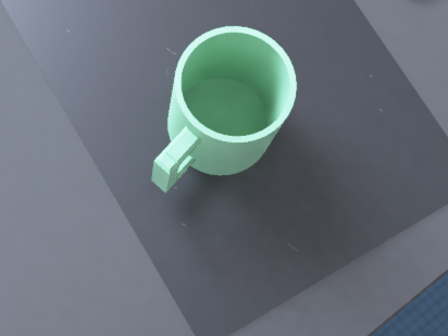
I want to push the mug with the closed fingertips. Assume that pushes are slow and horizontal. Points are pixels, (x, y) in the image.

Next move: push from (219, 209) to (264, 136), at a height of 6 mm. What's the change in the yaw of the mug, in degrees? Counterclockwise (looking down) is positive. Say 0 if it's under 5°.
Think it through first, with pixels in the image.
In the image, it goes mostly up.
The center of mass is at (219, 115). Projected to the push's height, it's at (214, 128).
The push's line passes right of the center of mass.
Pushing up, right of the center of mass, turns it counterclockwise.
Answer: 55
